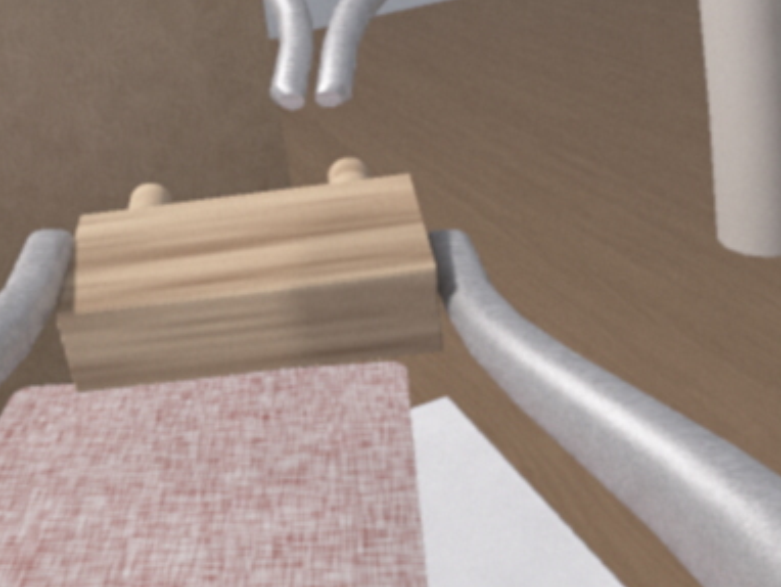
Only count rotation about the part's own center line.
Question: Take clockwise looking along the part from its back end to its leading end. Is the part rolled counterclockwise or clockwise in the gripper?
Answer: Counterclockwise

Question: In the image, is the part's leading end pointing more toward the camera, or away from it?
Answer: Away
